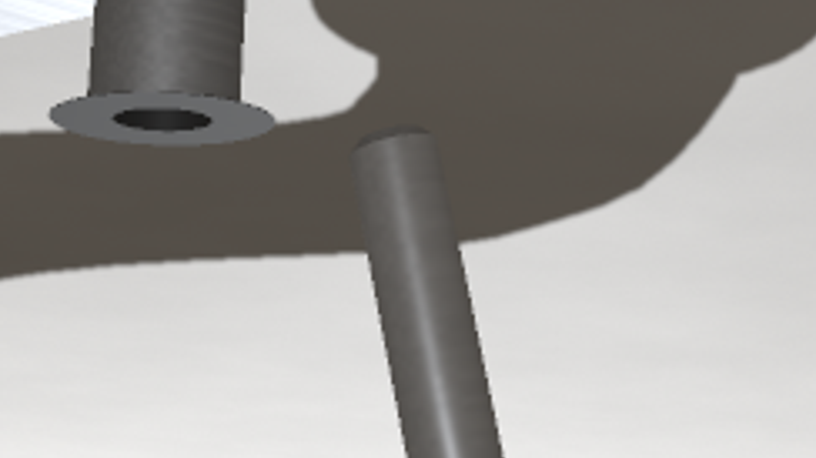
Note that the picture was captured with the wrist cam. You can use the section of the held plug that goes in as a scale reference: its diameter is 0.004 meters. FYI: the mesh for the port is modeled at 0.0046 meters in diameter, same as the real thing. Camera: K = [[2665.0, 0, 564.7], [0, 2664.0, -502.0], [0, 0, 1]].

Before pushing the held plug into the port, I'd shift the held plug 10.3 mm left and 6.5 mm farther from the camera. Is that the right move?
Not yet. Tilt the held plug's tail end 13 degrees left, pivoting on its tip. Then make that move, and guide it straight in.
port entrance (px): (162, 118)
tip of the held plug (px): (390, 135)
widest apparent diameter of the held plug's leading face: 63 px
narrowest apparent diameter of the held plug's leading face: 15 px
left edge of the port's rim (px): (112, 117)
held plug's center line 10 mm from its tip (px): (436, 363)
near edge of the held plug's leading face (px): (391, 126)
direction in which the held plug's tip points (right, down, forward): [-0.22, -0.87, 0.44]
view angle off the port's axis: 77 degrees
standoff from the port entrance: 2.0 mm
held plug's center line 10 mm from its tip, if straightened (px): (383, 370)
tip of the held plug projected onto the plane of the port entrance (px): (391, 90)
